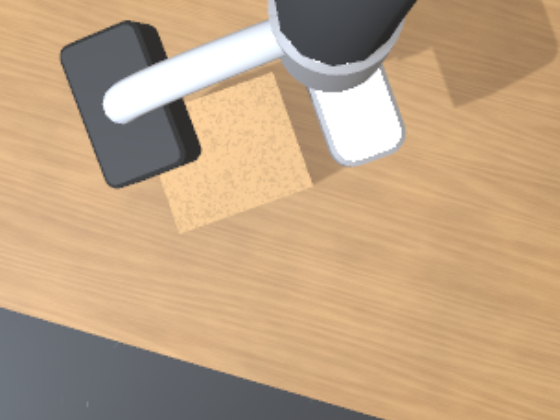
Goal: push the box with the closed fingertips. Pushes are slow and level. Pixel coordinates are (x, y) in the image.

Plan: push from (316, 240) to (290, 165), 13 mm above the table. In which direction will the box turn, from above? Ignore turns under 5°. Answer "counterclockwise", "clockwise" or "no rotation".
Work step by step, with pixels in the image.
In the image, it goes mostly up.
The center of mass is at (231, 153).
The push's line passes right of the center of mass.
Pushing up, right of the center of mass, turns it counterclockwise.
Answer: counterclockwise
